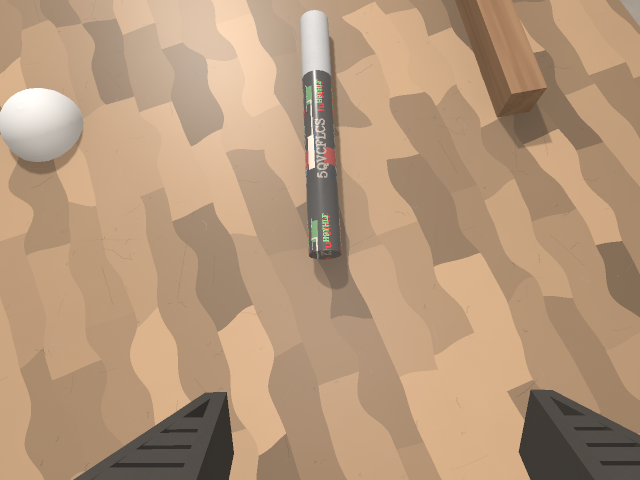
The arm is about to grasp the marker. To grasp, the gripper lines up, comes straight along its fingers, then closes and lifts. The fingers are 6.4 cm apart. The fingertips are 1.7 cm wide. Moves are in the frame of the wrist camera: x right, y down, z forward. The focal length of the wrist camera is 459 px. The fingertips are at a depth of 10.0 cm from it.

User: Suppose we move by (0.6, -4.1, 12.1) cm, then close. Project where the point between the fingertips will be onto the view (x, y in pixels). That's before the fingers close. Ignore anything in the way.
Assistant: (358, 237)

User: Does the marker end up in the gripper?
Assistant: Yes.

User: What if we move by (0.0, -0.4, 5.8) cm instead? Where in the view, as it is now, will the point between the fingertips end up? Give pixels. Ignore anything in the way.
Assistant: (355, 344)

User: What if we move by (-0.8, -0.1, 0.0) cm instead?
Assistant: (338, 416)
